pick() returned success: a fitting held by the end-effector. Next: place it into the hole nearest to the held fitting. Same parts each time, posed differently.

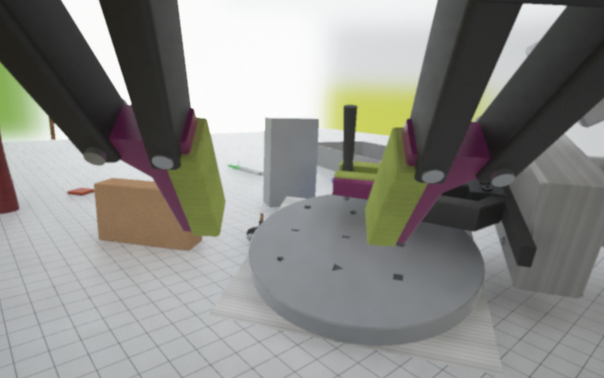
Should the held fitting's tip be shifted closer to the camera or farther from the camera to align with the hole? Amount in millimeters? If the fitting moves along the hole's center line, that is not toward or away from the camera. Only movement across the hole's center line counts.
Closer, 6.8 mm

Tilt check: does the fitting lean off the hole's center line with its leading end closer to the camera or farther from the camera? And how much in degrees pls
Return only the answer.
Closer, 2 degrees

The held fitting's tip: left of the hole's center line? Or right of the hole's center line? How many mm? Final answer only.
Left, 5.0 mm

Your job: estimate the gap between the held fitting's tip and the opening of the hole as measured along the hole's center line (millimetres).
5.8 mm

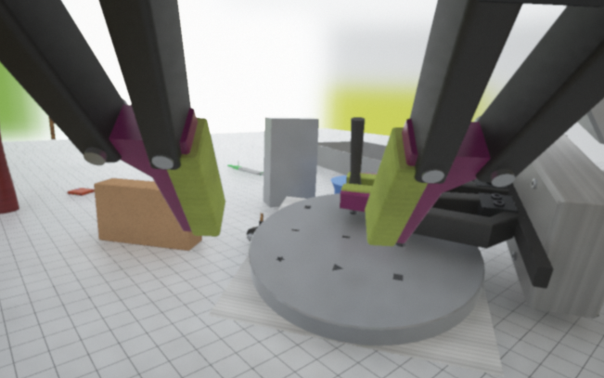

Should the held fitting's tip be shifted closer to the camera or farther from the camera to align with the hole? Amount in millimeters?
0.0 mm

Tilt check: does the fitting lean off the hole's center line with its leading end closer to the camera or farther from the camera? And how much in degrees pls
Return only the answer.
0 degrees

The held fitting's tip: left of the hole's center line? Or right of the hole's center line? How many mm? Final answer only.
0.0 mm

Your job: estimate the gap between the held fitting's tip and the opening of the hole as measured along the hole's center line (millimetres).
0.5 mm
